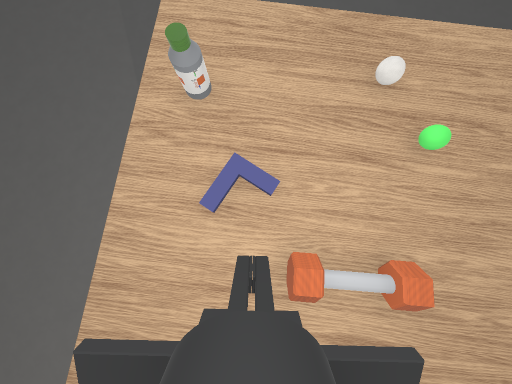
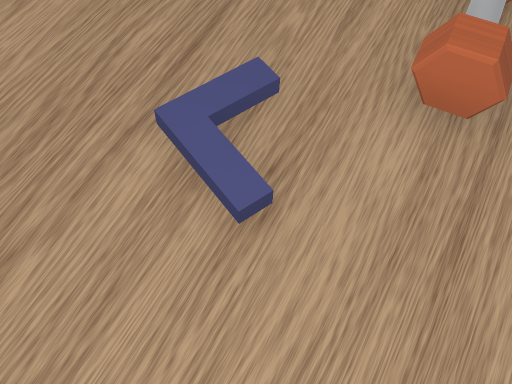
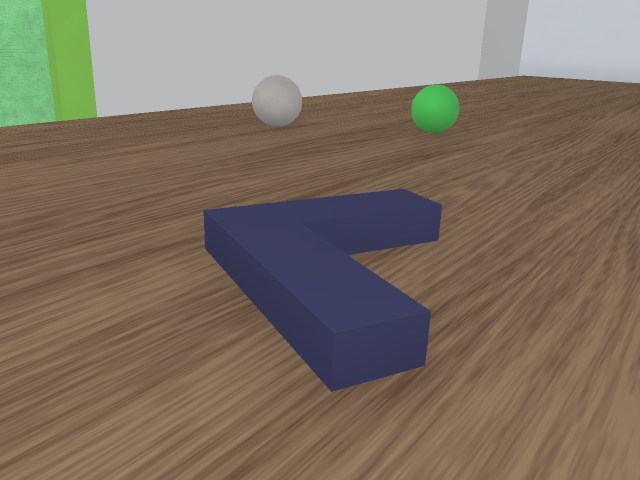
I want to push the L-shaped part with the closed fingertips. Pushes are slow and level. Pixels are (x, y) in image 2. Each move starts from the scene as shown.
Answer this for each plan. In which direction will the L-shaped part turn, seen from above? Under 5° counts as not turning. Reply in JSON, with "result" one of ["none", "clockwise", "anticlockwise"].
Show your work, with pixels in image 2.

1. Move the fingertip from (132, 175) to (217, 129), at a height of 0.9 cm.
Center of mass: (220, 129)
The line of the push goes through the center of mass.
That leaves almost no lever to turn it.
Answer: {"result": "none"}

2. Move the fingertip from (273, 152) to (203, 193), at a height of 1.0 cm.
Center of mass: (220, 129)
Looking along the push, its line passes 3.7 cm left of the center of mass.
Pushing on the left turns it clockwise.
Answer: {"result": "clockwise"}

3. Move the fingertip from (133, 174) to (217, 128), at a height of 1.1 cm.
Center of mass: (220, 129)
The line of the push goes through the center of mass.
That leaves almost no lever to turn it.
Answer: {"result": "none"}

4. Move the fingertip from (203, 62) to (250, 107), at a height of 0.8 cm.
Center of mass: (220, 129)
Looking along the push, its line passes 2.8 cm left of the center of mass.
Pushing on the left turns it clockwise.
Answer: {"result": "clockwise"}

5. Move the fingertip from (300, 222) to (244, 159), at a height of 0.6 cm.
Center of mass: (220, 129)
Looking along the push, its line passes 0.1 cm left of the center of mass.
That leaves almost no lever to turn it.
Answer: {"result": "none"}

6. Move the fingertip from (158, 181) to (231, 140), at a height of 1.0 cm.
Center of mass: (220, 129)
Looking along the push, its line passes 1.4 cm right of the center of mass.
Pushing on the right turns it counterclockwise.
Answer: {"result": "anticlockwise"}

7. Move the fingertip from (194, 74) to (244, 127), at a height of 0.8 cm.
Center of mass: (220, 129)
Looking along the push, its line passes 1.4 cm left of the center of mass.
Pushing on the left turns it clockwise.
Answer: {"result": "clockwise"}

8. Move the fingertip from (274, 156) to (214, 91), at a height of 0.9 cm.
Center of mass: (220, 129)
Looking along the push, its line passes 1.5 cm right of the center of mass.
Pushing on the right turns it counterclockwise.
Answer: {"result": "anticlockwise"}
